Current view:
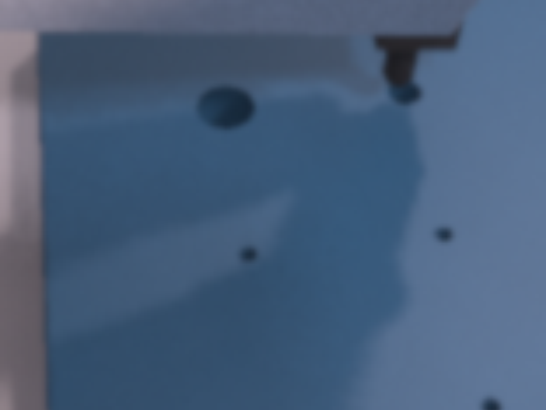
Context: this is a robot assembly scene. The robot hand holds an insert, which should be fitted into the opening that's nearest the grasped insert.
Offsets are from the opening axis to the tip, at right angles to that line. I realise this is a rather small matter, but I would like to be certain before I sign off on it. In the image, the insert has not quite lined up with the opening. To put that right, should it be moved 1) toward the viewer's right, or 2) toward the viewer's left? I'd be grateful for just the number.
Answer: 1

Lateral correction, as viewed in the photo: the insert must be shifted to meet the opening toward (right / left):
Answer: Right

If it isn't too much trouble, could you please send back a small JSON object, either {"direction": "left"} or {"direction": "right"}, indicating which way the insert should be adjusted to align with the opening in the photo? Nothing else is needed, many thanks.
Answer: {"direction": "right"}

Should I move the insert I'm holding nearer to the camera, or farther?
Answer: I should move it farther.
